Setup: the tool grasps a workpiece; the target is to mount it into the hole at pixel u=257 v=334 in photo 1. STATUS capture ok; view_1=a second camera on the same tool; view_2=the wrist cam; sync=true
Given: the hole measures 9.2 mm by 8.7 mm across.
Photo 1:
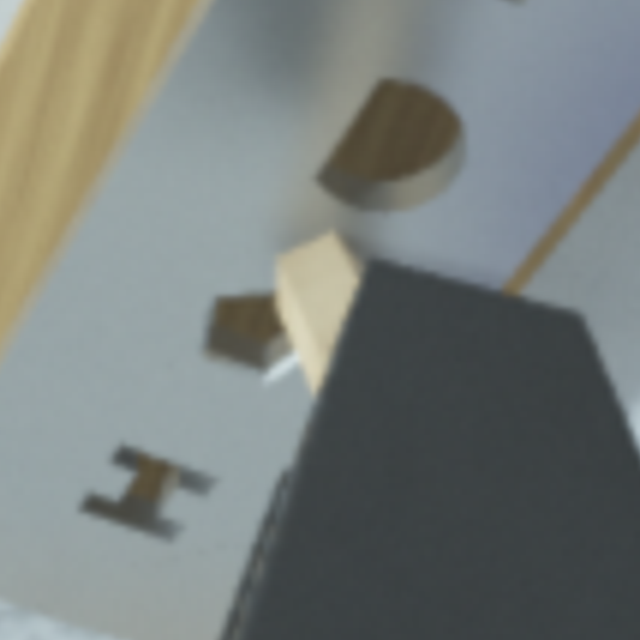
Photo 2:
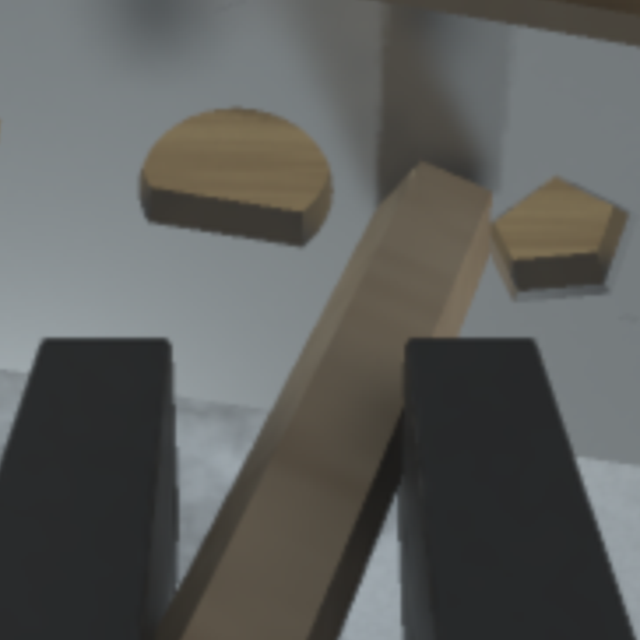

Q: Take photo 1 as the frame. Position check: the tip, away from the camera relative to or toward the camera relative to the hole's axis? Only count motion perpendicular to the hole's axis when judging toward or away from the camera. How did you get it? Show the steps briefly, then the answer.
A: Photo 1: tip at (319, 279), hole at (257, 334)
Photo 2: tip at (438, 219), hole at (559, 243)
Let g be the gap along the axis, d the offset away from photo 1's camera, and s the offset to the right in photo 1
s ≈ 4.8 mm
In photo 1 it looks -4.5 mm out along the axis: 0.66 g + 0.75 d - 0.02 s = -4.5
In photo 2 it looks -7.2 mm across the axis (right is positive): 1.0 d - 0.04 s = -7.2
Solving: g = 1.3 mm, d = -7.0 mm
Final answer: Toward

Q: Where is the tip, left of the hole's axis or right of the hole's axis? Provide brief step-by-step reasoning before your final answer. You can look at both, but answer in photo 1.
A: Tip at (319, 279), hole at (257, 334)
Gap along the axis ≈ 1.2 mm
Pushed straight in, it lands at (319, 269)
Its miss has a component of 60.1 px right
Scale that way ≈ 12.4 px/mm
Offset = 60.1 / 12.4 = 4.8 mm
Final answer: Right

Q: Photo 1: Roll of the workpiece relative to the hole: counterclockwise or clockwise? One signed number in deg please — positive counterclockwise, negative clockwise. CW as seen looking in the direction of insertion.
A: 12

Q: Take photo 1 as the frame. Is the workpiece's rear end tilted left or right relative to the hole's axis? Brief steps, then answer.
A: Tip at (319, 279)
10 mm back along its center line: (348, 340)
If it were straight, that would be at (319, 365)
The difference has a component of 28.6 px right
At about 13.44 px/mm, that's 28.6 / 13.44 = 2.1 mm
Its rear end leans asin(2.1 / 10) = 12° that way, so its tip points left
Final answer: Right

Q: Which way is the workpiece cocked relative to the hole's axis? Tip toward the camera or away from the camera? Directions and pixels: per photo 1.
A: Away
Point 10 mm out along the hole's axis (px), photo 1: (254, 421)
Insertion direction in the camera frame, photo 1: [-0.04, -0.62, 0.79]
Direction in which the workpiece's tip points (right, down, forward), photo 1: [-0.27, -0.42, 0.87]
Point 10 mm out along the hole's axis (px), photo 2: (578, 339)
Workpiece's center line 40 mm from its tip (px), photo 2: (274, 579)
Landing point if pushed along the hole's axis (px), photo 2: (436, 208)

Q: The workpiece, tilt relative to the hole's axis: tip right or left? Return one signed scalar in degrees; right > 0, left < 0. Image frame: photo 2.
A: 13

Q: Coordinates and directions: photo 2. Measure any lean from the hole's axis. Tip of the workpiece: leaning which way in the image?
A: Right
